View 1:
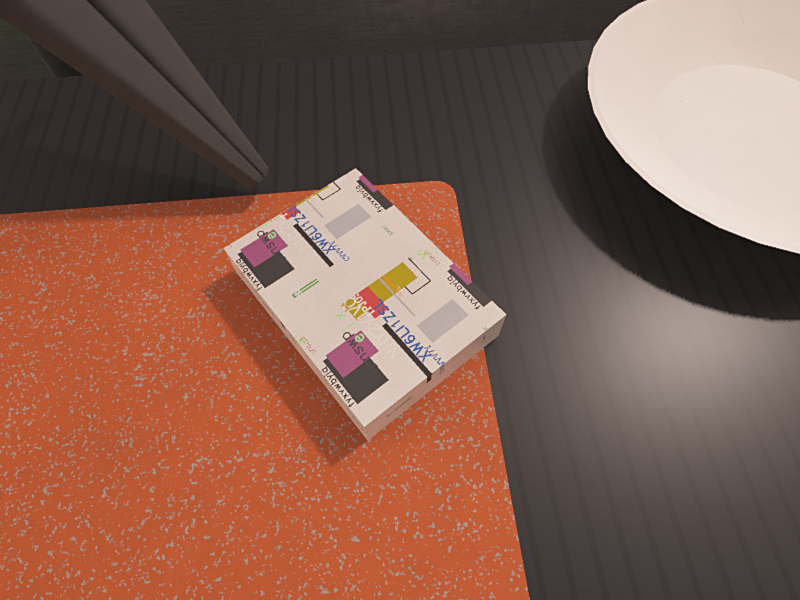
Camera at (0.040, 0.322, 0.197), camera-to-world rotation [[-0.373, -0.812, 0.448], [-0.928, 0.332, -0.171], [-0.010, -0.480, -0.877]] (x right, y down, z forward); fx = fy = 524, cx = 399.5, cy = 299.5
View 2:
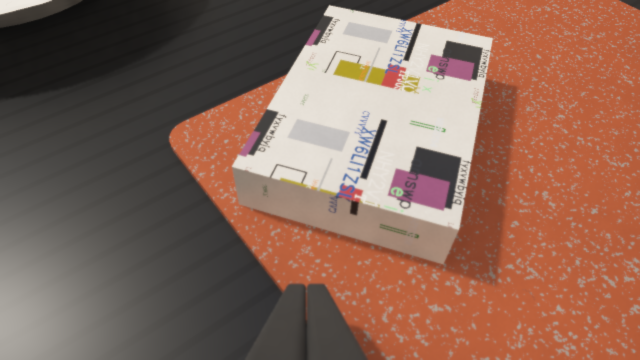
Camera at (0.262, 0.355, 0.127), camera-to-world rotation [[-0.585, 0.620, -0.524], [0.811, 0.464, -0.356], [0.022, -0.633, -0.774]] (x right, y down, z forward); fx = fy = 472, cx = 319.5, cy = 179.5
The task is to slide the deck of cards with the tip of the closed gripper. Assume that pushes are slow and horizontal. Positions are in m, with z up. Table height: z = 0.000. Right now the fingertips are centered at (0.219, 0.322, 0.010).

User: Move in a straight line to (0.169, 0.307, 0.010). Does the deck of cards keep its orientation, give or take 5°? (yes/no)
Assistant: yes

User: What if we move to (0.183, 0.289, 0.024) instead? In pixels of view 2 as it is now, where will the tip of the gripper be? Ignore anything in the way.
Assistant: (289, 130)

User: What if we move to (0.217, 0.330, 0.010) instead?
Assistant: (335, 314)

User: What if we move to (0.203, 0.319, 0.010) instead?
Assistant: (330, 252)

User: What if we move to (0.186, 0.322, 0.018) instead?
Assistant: (376, 202)
